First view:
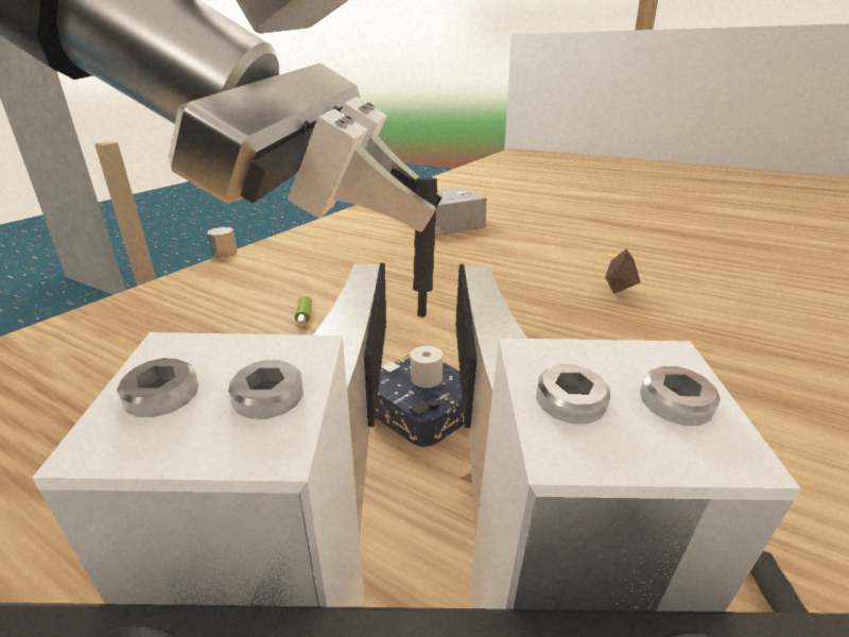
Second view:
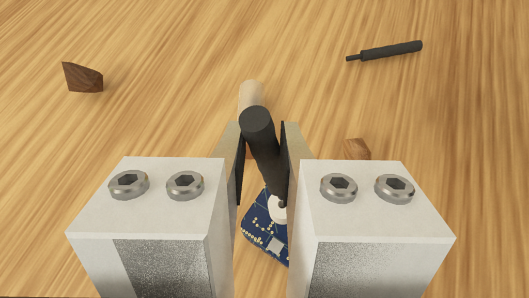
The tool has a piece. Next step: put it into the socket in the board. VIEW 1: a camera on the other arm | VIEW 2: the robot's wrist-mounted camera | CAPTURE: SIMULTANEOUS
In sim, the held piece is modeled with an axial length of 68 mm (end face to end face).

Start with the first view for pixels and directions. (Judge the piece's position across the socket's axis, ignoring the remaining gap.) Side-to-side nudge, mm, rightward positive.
2.1 mm
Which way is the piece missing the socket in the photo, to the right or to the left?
It's missing it to the left.
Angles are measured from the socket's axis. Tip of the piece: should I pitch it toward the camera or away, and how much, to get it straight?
Away, 6°
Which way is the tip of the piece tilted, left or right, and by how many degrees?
Left, 3 degrees
